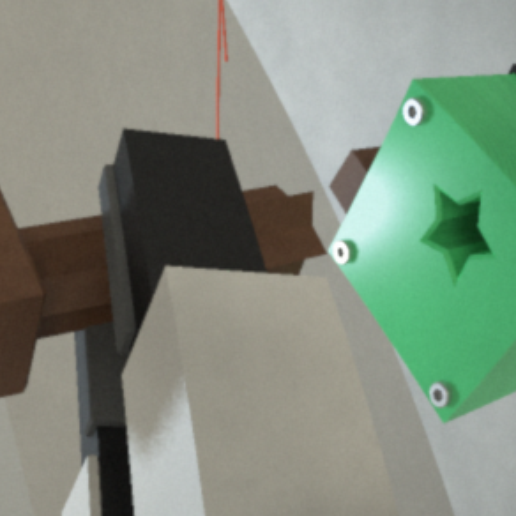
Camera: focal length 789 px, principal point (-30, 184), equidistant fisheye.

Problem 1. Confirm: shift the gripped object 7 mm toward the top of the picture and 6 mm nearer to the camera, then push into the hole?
Not yet. That move goes the wrong way. Shift the gripped object 7 mm toward the bottom of the picture and 6 mm nearer to the camera. Then guide it straight in.
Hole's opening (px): (456, 232)
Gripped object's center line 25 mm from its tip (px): (193, 251)
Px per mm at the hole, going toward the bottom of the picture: 4.4
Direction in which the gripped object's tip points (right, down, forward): [0.96, -0.14, 0.24]
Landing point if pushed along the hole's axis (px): (432, 204)
